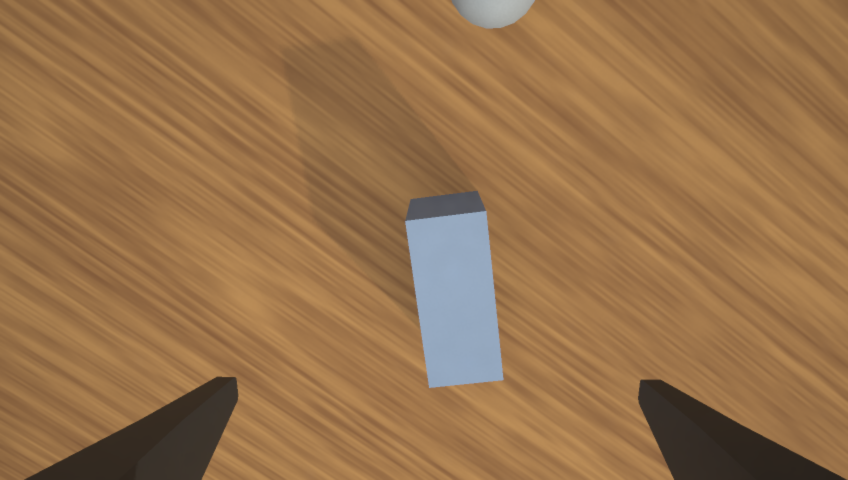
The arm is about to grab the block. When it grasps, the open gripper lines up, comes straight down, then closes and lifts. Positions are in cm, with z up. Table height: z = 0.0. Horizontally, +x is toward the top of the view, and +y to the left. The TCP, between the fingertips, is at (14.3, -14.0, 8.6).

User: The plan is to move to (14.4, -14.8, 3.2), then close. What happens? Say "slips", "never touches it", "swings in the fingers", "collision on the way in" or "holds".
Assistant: holds

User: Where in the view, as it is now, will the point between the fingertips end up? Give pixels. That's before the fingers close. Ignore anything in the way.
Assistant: (459, 296)

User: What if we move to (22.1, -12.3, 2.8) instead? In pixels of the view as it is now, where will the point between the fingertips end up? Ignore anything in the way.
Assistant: (381, 51)

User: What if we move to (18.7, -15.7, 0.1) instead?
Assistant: (483, 155)
